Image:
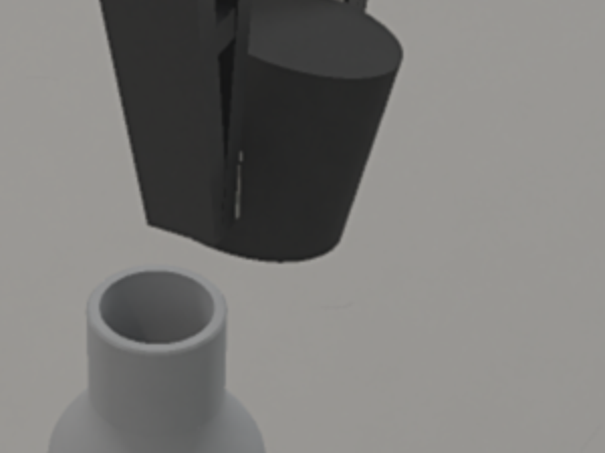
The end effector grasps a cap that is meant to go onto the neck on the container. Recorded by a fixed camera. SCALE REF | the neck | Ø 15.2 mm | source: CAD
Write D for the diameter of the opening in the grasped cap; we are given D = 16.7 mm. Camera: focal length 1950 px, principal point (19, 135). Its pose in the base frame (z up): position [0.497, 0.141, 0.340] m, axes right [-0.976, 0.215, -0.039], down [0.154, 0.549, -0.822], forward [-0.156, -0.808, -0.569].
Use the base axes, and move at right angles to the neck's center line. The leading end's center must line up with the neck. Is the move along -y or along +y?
-y
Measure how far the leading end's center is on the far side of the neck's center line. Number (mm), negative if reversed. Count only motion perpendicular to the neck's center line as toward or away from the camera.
-4.6
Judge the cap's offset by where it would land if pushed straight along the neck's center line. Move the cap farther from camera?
Yes
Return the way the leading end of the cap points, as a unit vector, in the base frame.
[0.27, 0.06, -0.96]
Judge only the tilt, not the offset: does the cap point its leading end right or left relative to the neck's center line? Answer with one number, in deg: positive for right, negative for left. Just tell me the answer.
-13.7
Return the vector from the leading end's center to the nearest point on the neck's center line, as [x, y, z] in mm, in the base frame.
[6.7, -6.9, 0.0]
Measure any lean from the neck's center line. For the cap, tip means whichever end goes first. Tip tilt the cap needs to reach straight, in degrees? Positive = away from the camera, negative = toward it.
+8.0°
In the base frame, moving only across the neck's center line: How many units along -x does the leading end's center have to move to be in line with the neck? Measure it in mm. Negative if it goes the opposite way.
-6.7
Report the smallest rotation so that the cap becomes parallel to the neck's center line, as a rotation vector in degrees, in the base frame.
[-3, 15, 0]
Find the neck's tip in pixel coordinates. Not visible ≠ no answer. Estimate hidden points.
(156, 306)
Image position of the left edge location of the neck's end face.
(86, 304)
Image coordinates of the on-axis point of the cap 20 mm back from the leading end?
(295, 30)
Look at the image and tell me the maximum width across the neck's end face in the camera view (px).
141 px
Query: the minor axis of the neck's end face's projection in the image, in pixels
90 px
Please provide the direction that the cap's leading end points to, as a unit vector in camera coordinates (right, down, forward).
[-0.21, 0.86, 0.46]
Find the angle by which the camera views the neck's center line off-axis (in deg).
50.2°
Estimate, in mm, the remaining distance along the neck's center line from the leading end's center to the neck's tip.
17.1 mm
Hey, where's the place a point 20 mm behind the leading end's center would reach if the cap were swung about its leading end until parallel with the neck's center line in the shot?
(245, 38)
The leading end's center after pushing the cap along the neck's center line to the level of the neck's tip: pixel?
(236, 336)
